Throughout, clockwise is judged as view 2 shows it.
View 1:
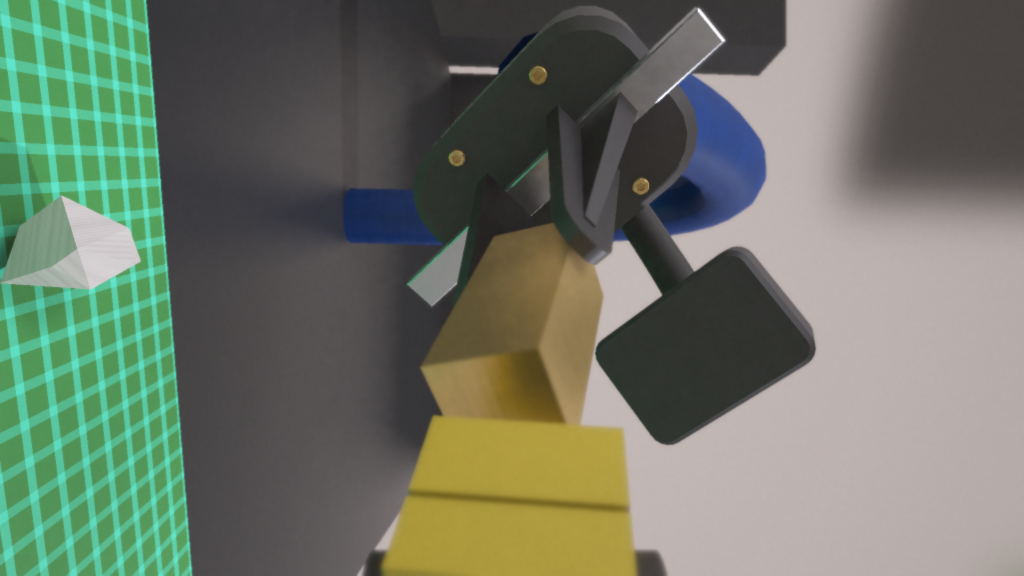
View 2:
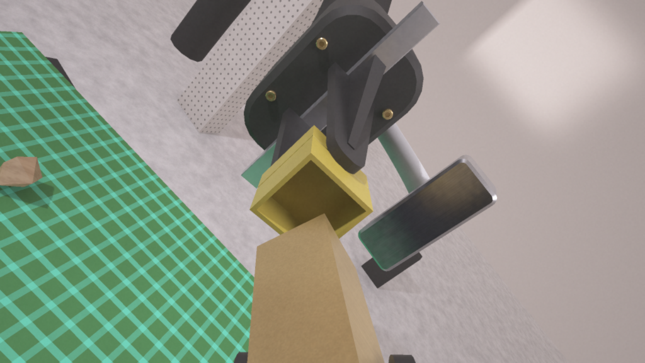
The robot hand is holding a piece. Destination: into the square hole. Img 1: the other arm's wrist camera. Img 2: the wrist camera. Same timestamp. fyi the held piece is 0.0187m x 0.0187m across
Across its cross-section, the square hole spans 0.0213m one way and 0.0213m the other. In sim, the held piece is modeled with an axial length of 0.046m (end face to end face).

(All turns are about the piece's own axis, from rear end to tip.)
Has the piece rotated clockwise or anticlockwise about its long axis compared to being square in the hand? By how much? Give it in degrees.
anticlockwise, 26.8 deg
